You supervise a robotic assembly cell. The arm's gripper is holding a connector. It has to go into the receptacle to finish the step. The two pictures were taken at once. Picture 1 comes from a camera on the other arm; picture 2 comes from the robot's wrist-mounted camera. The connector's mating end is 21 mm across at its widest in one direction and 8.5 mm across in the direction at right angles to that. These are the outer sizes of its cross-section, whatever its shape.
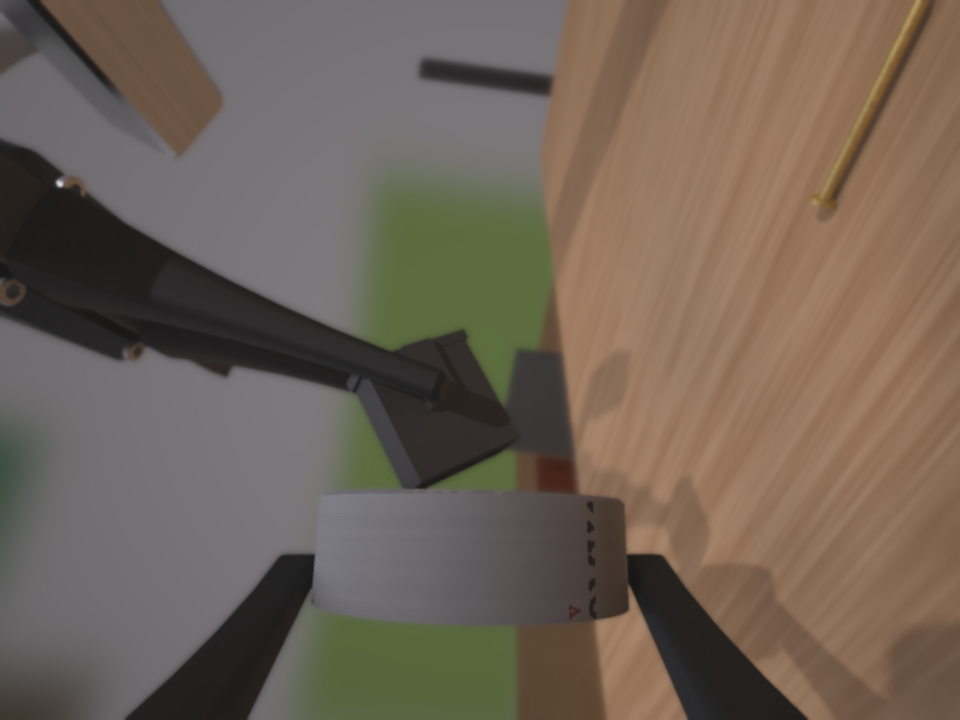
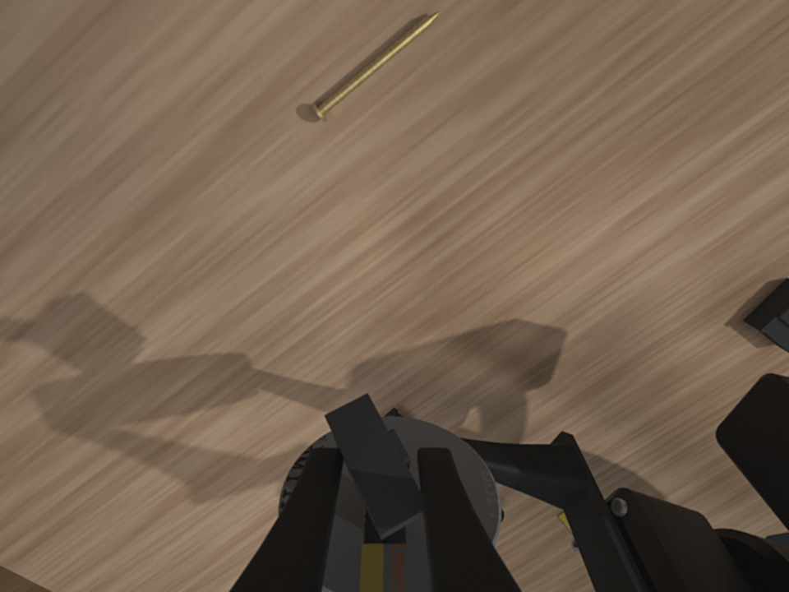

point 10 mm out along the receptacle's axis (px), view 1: (465, 440)
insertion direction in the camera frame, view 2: [-0.01, 0.87, 0.50]

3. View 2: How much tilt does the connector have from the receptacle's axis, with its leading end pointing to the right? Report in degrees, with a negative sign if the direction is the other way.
0.4

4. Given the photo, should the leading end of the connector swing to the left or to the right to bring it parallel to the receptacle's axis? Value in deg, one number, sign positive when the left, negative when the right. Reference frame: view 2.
0.4

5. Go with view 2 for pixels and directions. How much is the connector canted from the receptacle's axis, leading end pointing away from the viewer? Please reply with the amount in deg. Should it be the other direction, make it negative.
29.6
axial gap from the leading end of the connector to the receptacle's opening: 5.5 mm
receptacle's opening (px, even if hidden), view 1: (463, 498)
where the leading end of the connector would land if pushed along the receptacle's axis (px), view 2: (376, 499)

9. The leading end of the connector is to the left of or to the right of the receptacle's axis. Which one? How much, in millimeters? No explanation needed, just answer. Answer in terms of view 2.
left, 1.9 mm
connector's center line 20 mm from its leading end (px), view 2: (374, 462)
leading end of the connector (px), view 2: (376, 482)

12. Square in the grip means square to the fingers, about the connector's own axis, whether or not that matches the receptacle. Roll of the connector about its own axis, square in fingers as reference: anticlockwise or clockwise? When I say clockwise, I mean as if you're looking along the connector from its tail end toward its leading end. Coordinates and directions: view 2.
anticlockwise
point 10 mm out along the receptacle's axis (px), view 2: (384, 467)
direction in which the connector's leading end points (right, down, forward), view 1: [0.47, 0.84, -0.26]

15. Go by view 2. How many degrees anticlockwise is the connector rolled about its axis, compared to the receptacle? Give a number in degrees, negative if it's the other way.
28.3

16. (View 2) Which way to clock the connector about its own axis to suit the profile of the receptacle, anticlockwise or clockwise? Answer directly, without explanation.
clockwise
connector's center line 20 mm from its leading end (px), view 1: (414, 371)
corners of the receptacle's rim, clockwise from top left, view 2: (366, 460), (403, 460), (405, 543), (362, 543)
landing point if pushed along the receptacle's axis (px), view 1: (464, 499)
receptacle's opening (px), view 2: (384, 498)
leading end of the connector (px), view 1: (465, 467)

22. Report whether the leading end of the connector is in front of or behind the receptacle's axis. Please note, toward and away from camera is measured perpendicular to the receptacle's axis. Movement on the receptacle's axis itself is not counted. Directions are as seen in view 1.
behind

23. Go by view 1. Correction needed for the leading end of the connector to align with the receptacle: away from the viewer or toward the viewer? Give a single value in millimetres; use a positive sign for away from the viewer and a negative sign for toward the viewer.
-1.9

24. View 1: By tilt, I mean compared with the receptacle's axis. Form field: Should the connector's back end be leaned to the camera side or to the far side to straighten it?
The back end should be leaned 2.2° to the camera side.

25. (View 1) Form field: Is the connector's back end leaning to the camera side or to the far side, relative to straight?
The back end leans 2.2° to the far side.

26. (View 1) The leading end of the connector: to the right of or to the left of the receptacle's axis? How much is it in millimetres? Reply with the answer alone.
right, 0.1 mm

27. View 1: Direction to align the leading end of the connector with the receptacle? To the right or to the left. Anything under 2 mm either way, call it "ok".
ok
